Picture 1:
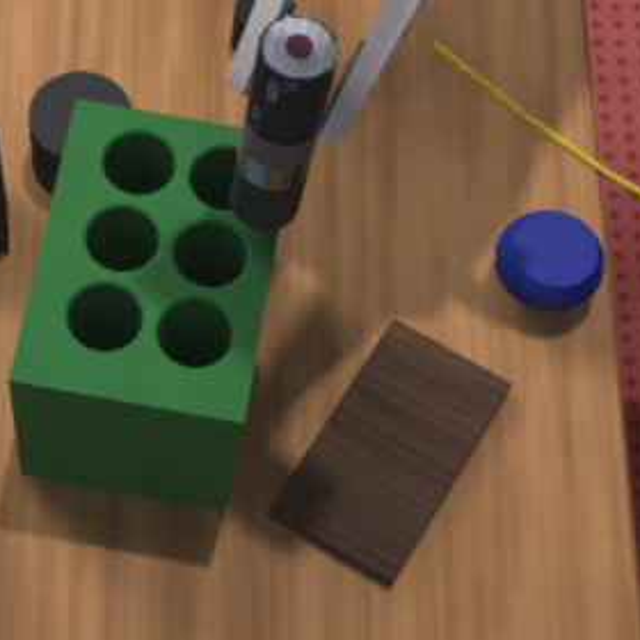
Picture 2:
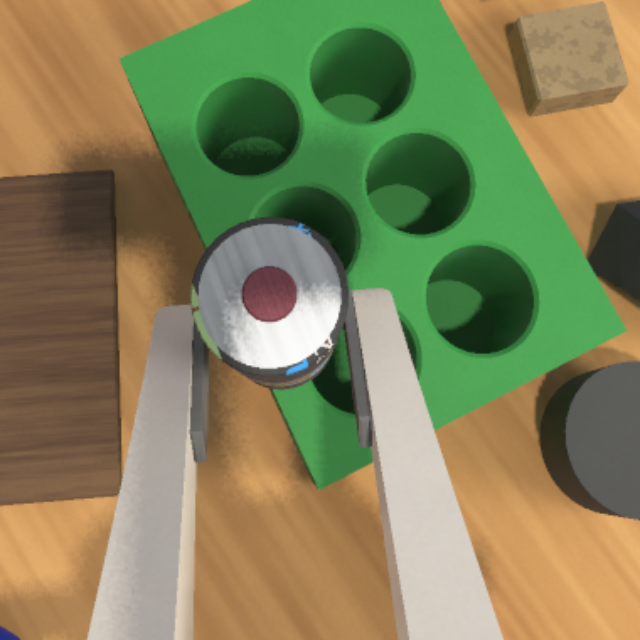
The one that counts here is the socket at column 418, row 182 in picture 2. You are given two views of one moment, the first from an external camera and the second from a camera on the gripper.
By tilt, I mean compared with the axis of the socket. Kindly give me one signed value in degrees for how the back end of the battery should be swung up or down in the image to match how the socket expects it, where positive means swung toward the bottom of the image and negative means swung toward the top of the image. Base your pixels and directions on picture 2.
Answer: -2°
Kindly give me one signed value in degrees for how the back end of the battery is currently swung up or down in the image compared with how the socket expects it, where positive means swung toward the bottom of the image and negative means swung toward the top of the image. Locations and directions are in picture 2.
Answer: +2°
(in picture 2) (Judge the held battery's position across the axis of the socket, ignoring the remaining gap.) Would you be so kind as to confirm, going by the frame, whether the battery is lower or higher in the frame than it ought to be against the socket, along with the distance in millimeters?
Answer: Lower, 32.3 mm
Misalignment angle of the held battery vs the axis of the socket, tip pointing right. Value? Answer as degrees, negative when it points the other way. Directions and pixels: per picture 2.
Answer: 1
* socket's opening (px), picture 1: [122, 237]
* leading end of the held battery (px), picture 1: [264, 201]
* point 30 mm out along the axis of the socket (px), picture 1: [123, 182]
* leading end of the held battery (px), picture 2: [280, 334]
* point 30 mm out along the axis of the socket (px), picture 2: [436, 141]
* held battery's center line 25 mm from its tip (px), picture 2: [277, 323]
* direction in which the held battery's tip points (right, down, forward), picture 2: [0.00, 0.27, 0.96]
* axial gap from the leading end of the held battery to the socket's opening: 7.1 mm
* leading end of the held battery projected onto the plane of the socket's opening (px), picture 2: [281, 338]
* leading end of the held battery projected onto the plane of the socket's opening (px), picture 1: [262, 214]
